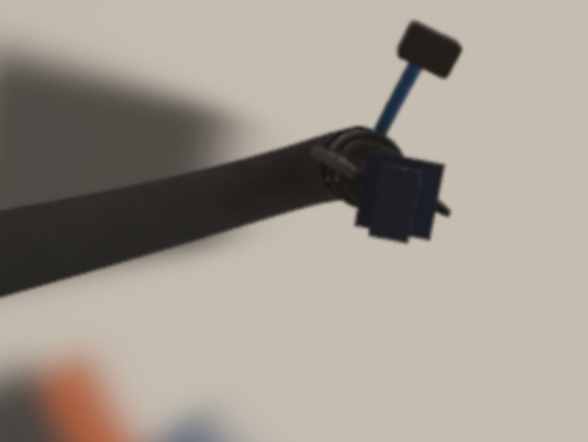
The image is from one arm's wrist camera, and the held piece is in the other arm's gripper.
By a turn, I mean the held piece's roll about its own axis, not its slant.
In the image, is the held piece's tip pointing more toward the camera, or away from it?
toward
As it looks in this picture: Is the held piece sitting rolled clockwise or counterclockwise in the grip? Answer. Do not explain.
counterclockwise
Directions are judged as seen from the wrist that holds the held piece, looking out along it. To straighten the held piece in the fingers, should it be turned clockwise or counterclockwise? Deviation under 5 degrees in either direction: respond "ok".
counterclockwise
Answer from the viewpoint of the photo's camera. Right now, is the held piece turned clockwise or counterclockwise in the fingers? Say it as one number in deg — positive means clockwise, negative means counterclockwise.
-12.2
